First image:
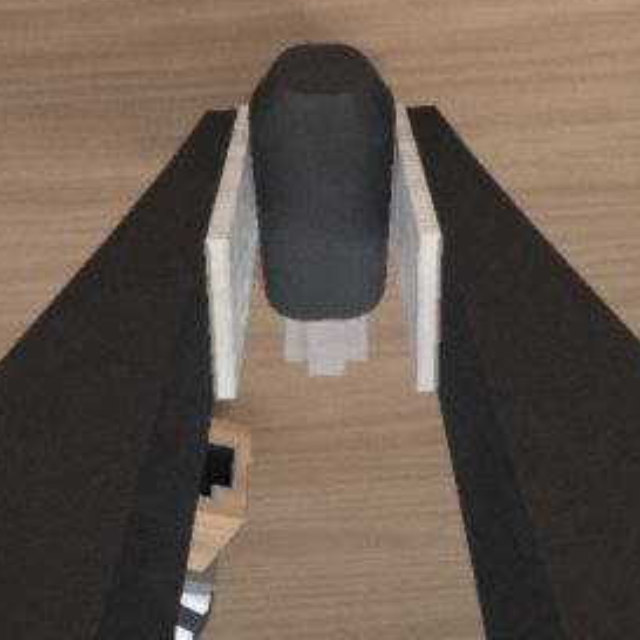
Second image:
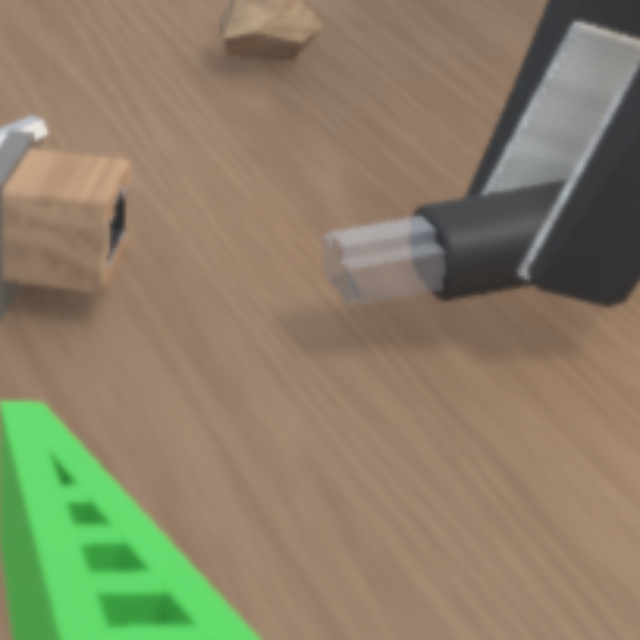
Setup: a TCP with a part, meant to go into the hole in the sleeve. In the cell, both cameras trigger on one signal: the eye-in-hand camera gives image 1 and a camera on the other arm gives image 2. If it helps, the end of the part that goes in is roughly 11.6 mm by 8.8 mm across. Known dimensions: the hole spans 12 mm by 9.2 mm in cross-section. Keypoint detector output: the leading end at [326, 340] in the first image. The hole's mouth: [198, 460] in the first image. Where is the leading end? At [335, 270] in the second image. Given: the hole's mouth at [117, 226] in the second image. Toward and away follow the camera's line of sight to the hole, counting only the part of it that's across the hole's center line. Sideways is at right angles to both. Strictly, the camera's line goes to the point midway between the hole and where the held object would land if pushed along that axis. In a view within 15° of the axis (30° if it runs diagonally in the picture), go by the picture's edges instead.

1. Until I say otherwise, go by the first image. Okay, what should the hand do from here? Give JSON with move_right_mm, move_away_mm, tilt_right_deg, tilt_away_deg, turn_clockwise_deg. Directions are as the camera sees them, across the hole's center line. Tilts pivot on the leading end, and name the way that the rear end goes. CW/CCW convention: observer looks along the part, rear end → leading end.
{"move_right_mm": -4.7, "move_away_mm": -2.8, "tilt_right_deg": 20, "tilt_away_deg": 19, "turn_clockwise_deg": 1}
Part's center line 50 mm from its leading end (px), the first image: [321, 85]
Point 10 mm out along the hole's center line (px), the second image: [177, 234]
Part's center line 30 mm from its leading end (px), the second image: [521, 237]
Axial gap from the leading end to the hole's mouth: 35.8 mm
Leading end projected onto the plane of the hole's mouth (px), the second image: [109, 242]
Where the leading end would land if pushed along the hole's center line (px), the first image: [230, 467]
